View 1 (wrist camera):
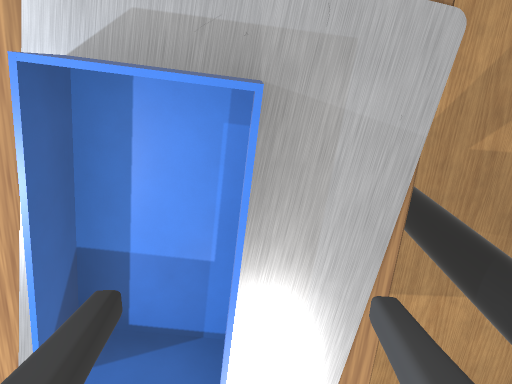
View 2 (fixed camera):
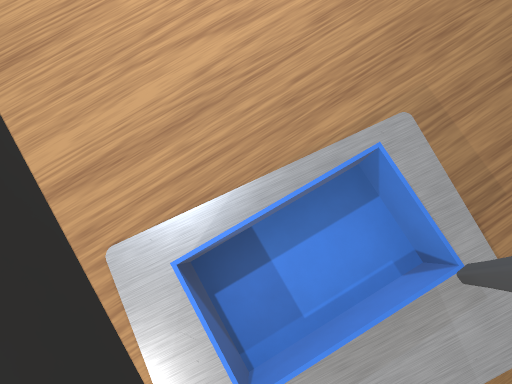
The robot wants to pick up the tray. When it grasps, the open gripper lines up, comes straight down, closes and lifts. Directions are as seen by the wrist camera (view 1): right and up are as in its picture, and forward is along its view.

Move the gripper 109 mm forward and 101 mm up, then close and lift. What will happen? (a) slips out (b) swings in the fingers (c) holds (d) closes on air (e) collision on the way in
e
